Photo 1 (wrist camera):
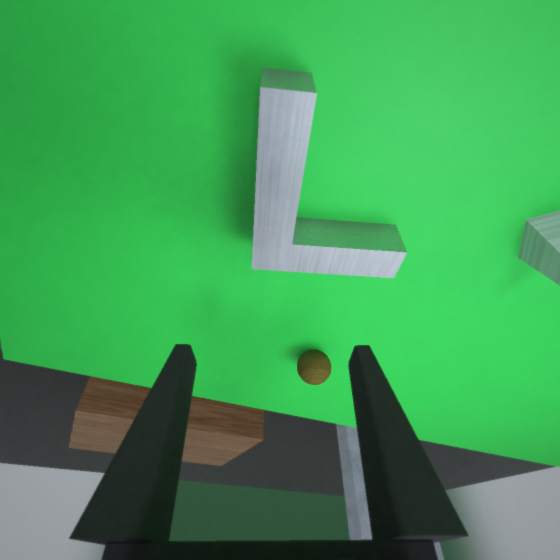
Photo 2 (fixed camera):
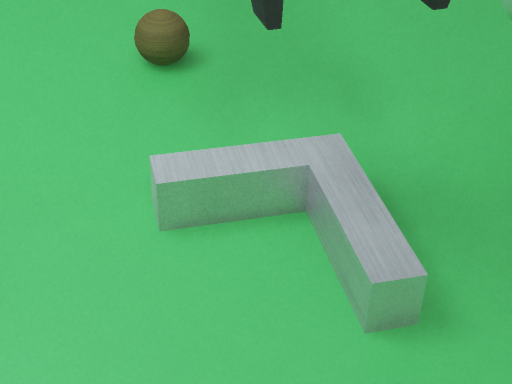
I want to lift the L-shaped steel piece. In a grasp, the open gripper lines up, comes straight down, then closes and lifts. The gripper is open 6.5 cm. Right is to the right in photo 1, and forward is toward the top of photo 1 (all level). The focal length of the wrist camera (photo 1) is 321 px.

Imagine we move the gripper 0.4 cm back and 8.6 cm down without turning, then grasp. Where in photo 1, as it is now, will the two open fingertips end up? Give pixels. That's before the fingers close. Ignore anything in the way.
(220, 229) and (328, 230)

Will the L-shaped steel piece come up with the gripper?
No.

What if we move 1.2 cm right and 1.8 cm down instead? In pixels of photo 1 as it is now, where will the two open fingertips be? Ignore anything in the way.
(227, 316) and (371, 317)

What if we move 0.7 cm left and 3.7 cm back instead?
(194, 391) and (325, 391)

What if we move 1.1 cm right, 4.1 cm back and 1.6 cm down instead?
(234, 365) and (354, 365)

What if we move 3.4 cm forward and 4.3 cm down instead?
(196, 222) and (348, 224)
